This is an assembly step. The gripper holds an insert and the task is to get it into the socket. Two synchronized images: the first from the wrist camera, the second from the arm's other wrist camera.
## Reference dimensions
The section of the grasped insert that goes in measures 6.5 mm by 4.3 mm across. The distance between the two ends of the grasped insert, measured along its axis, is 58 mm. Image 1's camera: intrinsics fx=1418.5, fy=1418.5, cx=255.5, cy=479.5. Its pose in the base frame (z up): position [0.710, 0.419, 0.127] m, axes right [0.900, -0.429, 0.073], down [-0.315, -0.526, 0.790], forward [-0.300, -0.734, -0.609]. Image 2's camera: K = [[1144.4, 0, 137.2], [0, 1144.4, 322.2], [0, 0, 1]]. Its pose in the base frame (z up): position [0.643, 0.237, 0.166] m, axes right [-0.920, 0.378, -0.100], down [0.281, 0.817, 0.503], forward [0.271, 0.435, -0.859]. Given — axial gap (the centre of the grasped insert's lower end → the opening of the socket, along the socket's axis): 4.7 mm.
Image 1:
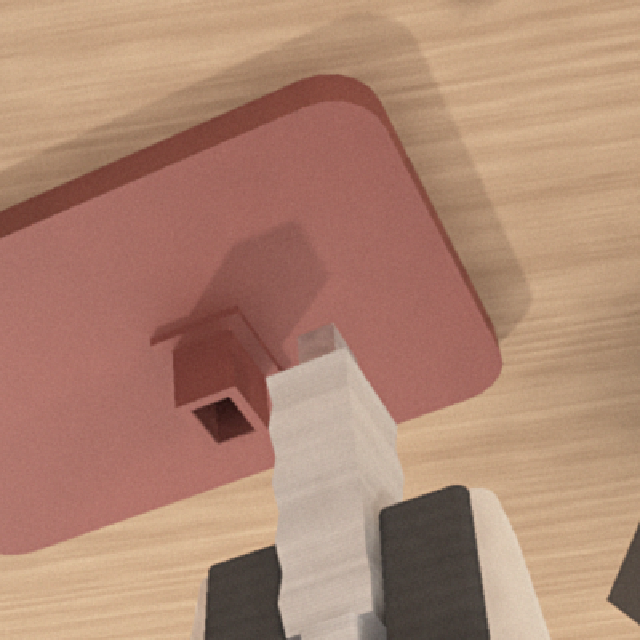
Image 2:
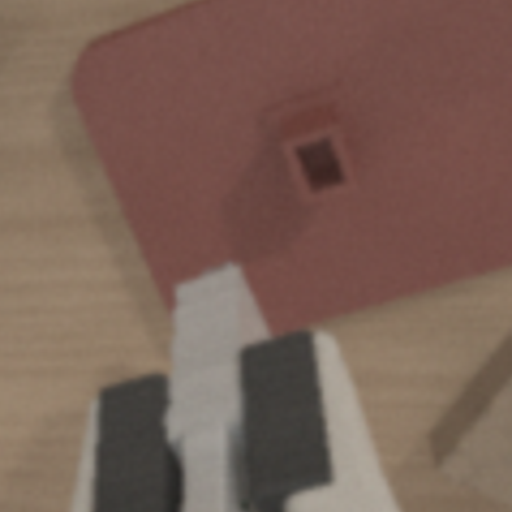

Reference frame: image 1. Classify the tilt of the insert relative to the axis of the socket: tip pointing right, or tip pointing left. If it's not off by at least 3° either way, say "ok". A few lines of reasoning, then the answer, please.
Tip at (327,347)
30 mm back along its center line: (348,563)
If it were straight, that would be at (359,572)
The difference has a component of 10.2 px left
At about 10.3 px/mm, that's 10.2 / 10.3 = 1.0 mm
Its tail end leans asin(1.0 / 30) = 2° that way, so its tip points right
Final answer: ok

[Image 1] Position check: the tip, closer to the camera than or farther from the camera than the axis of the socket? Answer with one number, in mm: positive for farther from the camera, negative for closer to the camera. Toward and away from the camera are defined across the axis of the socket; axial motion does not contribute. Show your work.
Image 1: tip at (327,347), socket at (223,421)
Image 2: tip at (225,283), socket at (320,166)
Let g be the gap along the axis, d the offset away from image 1's camera, and s the offset to the right in image 1
s ≈ 12.8 mm
In image 1 it looks -7.3 mm out along the axis: 0.77 g + 0.64 d - 0.03 s = -7.3
In image 2 it looks 15.0 mm out along the axis: 0.38 g - 0.91 d - 0.13 s = 15.0
Solving: g = 4.6 mm, d = -16.4 mm
Final answer: -16.4

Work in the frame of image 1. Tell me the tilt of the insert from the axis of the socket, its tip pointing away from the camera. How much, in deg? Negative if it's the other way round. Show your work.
If it were straight, the insert would be seen about 48° from end-on
It's seen about 44° from end-on
Its tail end leans 48 - 44 = 4° closer to the camera, so its tip points farther from the camera
Final answer: +4

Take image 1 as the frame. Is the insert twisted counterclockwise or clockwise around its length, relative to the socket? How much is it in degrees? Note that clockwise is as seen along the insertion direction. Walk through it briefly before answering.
Across its tip, its midline runs from (309,354) to (345,340)
Matched to the socket, that would run from (309,353) to (345,340)
So it's rolled about 2° counterclockwise
Final answer: 2° counterclockwise
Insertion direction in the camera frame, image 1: [-0.07, -0.79, 0.61]
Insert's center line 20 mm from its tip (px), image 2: (224,364)
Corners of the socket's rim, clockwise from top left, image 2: (294,149), (330,137), (345,183), (311,194)
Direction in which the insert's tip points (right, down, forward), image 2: [0.07, -0.55, 0.83]
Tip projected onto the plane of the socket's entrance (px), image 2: (226,268)
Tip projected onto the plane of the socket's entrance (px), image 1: (323,316)

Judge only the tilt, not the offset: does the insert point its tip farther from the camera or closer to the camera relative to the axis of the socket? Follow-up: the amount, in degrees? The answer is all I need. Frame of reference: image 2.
3° closer

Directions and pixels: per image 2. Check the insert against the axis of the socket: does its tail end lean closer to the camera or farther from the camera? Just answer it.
Farther
